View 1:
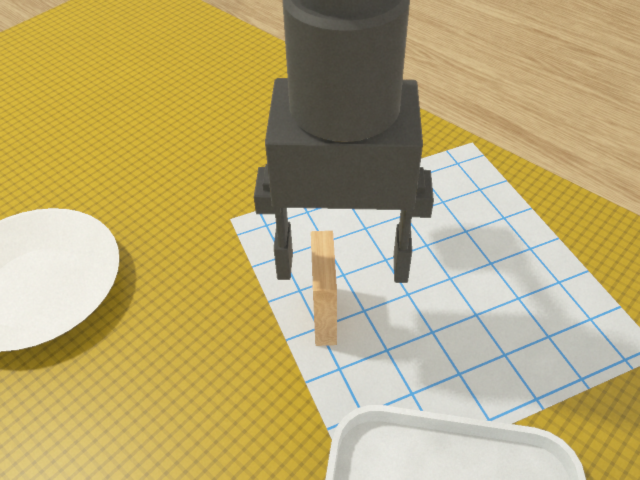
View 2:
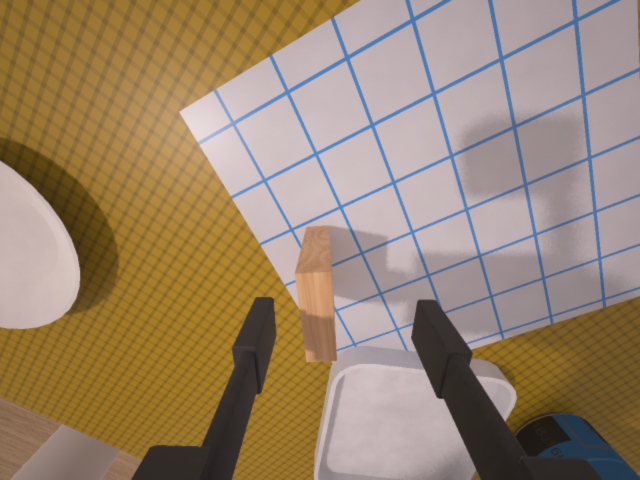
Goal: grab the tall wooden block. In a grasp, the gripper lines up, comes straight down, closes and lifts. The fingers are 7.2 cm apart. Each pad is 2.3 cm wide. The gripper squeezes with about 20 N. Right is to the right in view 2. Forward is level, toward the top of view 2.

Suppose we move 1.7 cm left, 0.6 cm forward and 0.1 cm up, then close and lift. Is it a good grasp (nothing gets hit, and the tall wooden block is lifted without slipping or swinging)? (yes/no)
yes

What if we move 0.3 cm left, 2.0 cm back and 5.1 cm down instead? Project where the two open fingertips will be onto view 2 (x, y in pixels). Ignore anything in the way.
(286, 295) and (383, 296)

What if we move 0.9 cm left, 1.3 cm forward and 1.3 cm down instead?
(263, 283) and (393, 285)

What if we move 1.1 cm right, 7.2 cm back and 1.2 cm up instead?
(297, 432) and (422, 436)

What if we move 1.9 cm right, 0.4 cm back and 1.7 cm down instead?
(312, 304) and (435, 306)

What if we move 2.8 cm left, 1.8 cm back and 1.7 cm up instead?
(214, 370) and (362, 373)

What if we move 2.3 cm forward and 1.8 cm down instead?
(279, 262) and (408, 264)

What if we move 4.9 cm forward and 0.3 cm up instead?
(266, 230) and (431, 231)

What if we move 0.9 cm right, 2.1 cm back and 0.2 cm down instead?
(294, 345) and (424, 348)
